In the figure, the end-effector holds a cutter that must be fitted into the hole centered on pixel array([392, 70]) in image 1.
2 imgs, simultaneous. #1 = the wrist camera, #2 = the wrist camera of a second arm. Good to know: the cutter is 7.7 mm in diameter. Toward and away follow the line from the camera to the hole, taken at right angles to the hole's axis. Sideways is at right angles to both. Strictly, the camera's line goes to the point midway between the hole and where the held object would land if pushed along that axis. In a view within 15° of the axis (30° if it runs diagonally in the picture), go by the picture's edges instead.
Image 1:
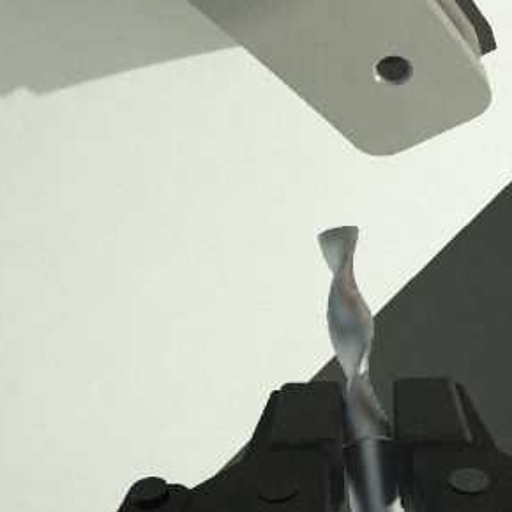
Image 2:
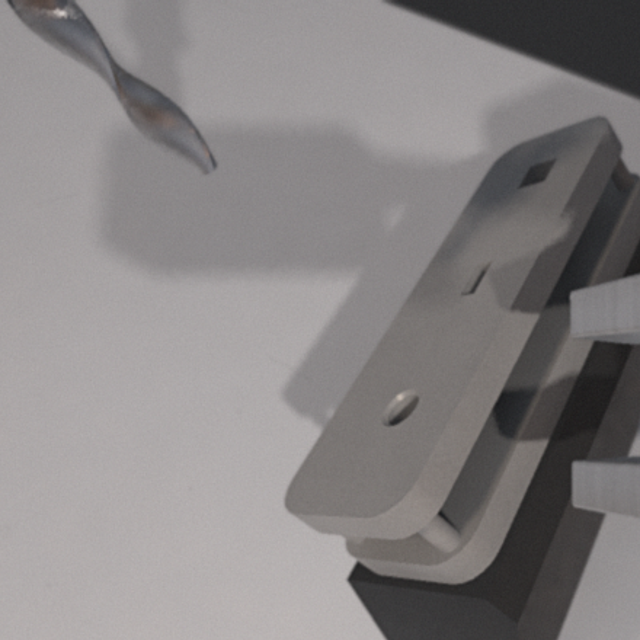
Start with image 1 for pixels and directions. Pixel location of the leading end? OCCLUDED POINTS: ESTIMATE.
[338, 232]

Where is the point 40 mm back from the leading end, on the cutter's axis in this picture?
[368, 449]

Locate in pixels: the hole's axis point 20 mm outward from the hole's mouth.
[398, 128]

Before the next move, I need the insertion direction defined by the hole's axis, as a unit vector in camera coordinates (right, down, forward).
[-0.04, -0.91, 0.42]

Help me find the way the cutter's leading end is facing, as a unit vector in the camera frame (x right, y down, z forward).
[-0.14, -0.90, 0.41]

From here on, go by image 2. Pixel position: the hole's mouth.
[400, 407]

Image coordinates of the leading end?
[208, 167]

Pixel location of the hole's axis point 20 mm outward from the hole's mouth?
[329, 341]

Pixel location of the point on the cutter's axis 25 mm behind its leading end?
[72, 34]

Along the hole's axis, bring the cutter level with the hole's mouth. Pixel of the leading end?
[405, 363]

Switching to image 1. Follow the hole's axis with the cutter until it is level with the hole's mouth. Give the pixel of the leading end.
[335, 52]

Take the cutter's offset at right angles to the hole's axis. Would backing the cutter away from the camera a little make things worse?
No

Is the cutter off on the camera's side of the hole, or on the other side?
the camera's side

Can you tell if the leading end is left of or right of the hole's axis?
left

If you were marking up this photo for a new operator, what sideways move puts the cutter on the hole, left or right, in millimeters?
Right, 13 mm

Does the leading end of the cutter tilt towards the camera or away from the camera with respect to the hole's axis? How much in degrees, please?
0°

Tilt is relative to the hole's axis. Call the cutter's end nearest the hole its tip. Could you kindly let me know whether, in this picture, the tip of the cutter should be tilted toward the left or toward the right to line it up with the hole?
The tip should be tilted toward the right.

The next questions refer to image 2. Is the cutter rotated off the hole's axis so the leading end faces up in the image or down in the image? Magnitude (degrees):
up, 1°
